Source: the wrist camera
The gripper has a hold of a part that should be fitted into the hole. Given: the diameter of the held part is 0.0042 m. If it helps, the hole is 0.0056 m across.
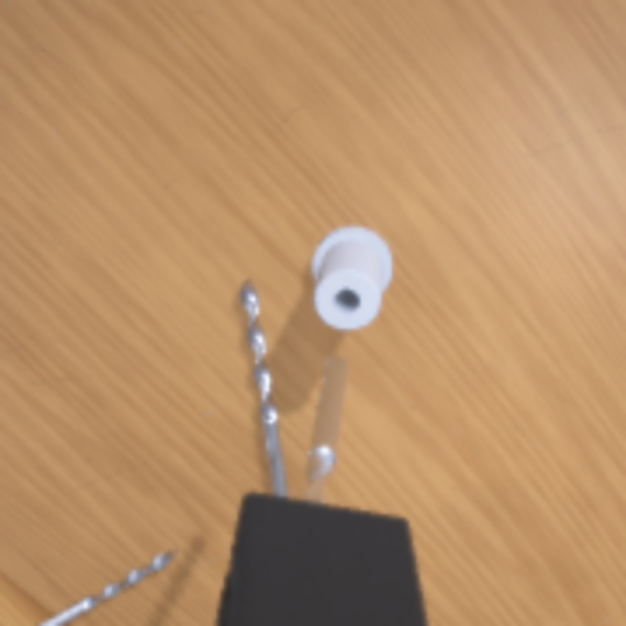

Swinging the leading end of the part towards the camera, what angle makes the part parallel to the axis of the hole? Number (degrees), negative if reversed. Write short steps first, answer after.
If it were straight, the part would be seen about 29° from end-on
It's seen about 29° from end-on
Its tail end leans 29 - 29 = 0°
Answer: 0
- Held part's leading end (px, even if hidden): (336, 364)
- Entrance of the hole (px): (346, 301)
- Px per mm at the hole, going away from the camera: 4.3
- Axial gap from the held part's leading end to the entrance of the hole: 29.1 mm
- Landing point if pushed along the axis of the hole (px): (347, 298)
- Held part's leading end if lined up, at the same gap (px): (336, 367)
